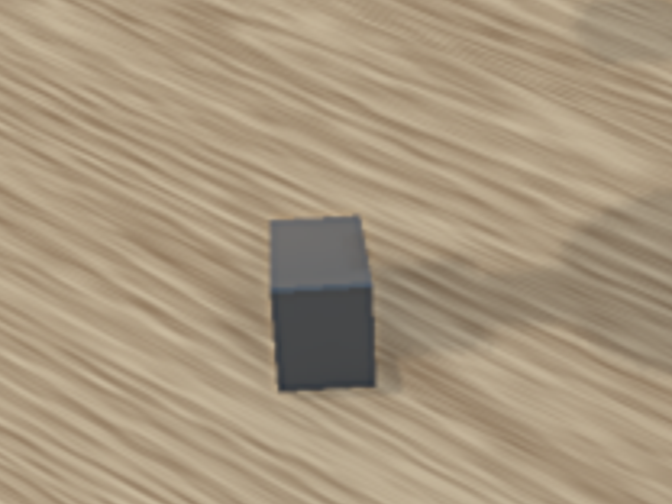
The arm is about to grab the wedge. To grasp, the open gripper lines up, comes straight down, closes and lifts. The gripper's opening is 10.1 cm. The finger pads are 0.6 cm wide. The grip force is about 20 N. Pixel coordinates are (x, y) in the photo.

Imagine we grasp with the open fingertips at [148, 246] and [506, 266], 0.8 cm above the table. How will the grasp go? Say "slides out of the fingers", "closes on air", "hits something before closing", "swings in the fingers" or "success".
success
